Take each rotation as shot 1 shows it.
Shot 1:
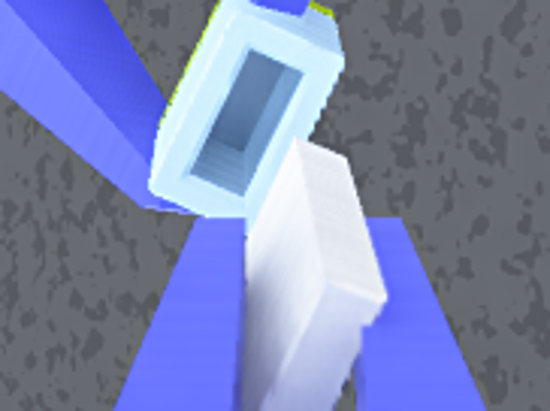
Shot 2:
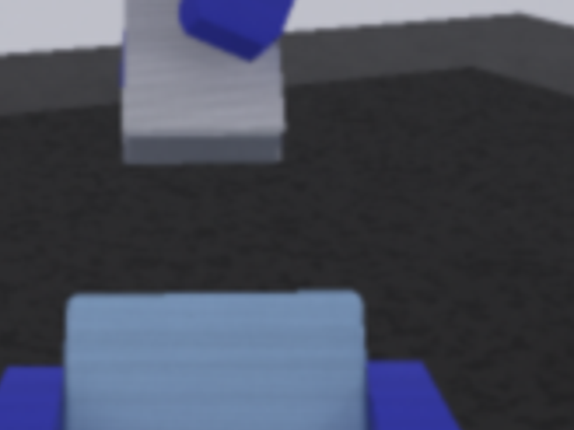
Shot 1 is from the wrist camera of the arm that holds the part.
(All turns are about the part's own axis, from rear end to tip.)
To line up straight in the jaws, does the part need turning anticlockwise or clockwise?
anticlockwise
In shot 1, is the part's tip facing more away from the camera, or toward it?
away
